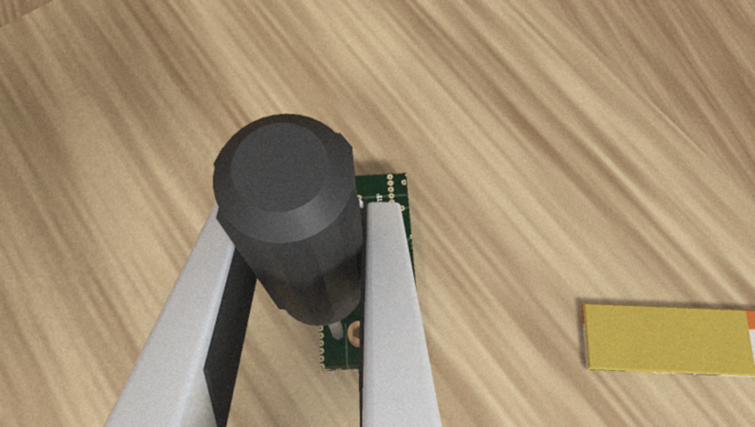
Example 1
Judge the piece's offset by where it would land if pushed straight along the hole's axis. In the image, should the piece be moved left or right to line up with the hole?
Right
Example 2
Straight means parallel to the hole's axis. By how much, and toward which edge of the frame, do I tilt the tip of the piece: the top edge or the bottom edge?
1.6° toward the bottom edge
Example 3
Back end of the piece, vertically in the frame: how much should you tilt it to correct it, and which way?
1.6°, up
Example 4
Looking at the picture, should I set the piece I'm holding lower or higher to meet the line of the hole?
higher
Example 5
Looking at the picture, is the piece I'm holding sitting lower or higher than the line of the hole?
lower
